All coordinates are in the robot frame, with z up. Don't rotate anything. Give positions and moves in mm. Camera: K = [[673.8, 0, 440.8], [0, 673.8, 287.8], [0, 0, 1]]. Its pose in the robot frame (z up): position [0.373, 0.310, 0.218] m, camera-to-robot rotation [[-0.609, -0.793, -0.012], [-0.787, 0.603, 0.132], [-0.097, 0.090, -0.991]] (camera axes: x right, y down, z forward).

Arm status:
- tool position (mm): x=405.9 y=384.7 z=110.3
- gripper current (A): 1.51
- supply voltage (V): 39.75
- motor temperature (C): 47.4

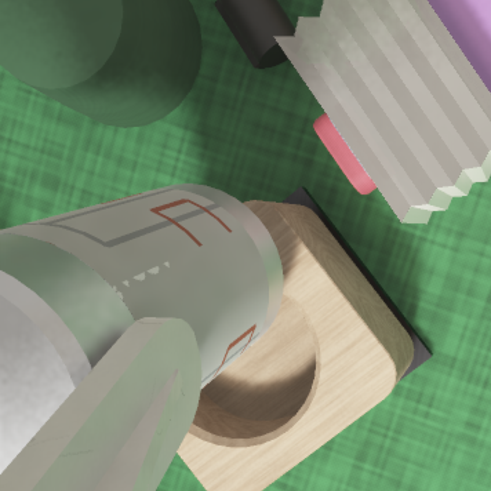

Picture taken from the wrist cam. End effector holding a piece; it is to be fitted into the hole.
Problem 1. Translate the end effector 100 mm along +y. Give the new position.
x=405.9 y=484.7 z=110.3

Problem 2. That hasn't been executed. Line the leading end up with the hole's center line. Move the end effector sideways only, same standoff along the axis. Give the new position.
x=385.4 y=398.6 z=110.3
